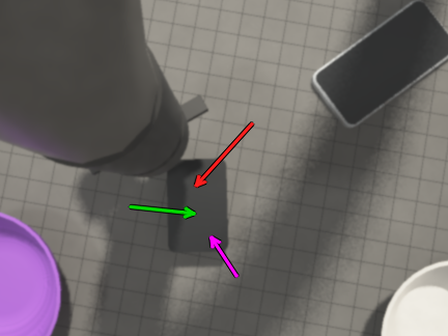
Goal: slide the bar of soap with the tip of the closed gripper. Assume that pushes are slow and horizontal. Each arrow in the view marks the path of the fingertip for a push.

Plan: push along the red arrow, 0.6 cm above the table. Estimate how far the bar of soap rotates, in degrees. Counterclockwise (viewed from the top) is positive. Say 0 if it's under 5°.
18
